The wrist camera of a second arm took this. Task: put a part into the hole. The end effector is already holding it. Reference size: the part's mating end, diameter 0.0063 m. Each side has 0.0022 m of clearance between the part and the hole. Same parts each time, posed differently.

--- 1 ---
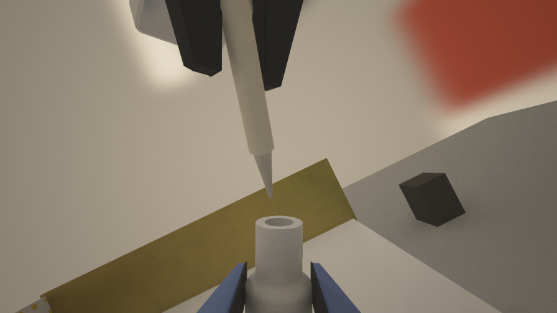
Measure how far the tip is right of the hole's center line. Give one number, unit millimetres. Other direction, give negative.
-3.0

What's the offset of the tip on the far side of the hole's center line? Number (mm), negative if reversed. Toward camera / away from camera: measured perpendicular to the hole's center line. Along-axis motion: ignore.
-1.3

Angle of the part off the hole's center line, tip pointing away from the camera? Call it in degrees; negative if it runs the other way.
19
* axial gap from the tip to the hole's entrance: 9.1 mm

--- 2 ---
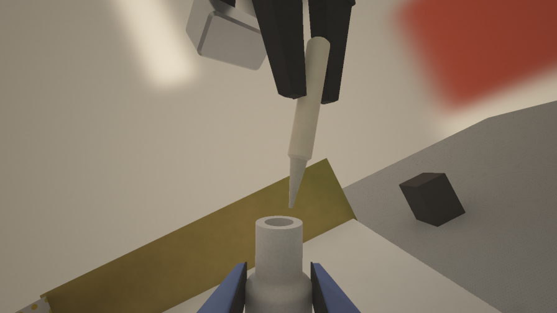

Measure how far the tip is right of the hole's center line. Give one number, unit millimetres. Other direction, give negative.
4.1

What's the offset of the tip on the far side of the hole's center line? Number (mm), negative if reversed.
-4.1

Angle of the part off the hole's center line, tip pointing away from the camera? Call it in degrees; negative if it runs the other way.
-5
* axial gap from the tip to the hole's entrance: 6.0 mm
